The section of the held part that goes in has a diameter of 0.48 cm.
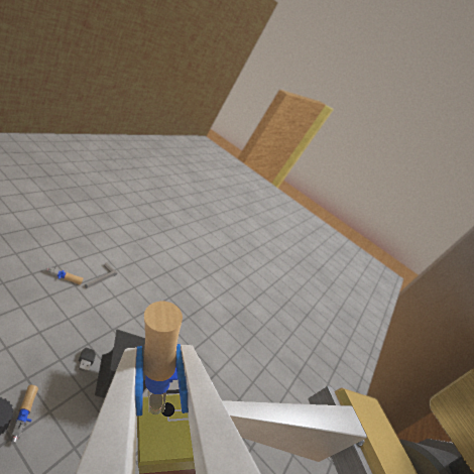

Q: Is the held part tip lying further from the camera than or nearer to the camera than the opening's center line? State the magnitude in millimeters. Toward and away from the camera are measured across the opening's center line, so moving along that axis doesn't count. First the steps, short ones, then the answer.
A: Tip at (155, 408), opening at (167, 409)
Gap along the axis ≈ 7.4 mm
Pushed straight in, it lands at (156, 417)
Its miss has a component of 7.4 px nearer to the camera
Scale that way ≈ 2.49 px/mm
Offset = 7.4 / 2.49 = 3.0 mm
Answer: 3.0 mm nearer
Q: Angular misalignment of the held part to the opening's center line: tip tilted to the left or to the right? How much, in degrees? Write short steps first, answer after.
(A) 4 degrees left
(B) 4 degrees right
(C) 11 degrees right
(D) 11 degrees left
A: Tip at (155, 408)
50 mm back along its center line: (162, 329)
If it were straight, that would be at (149, 330)
The difference has a component of 12.6 px to the right
At about 3.23 px/mm, that's 12.6 / 3.23 = 3.9 mm
Its tail end leans asin(3.9 / 50) = 4° that way, so its tip points to the left
Answer: A
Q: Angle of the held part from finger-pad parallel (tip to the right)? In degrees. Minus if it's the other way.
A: -4
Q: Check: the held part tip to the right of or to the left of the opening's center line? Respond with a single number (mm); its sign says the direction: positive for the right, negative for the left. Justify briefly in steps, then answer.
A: Tip at (155, 408), opening at (167, 409)
Gap along the axis ≈ 7.4 mm
Pushed straight in, it lands at (156, 417)
Its miss has a component of 12.1 px to the left
Scale that way ≈ 2.44 px/mm
Offset = 12.1 / 2.44 = 5.0 mm
Answer: -5.0
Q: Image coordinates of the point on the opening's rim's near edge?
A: (168, 416)
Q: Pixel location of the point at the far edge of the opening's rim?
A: (167, 402)
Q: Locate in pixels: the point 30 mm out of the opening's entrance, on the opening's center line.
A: (166, 369)
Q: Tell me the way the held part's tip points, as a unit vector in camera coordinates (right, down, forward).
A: [-0.04, 0.79, 0.61]
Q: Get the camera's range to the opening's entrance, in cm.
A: 16.8 cm
